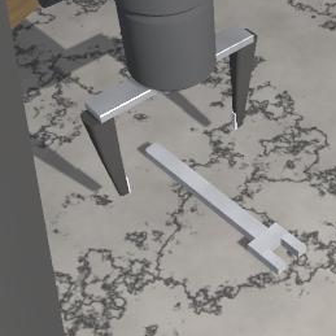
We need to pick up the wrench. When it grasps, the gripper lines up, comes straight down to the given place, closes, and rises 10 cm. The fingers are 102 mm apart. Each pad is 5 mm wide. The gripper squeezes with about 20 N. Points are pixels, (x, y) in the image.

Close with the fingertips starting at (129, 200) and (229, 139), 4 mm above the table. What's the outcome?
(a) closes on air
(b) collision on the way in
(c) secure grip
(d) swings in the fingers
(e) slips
c
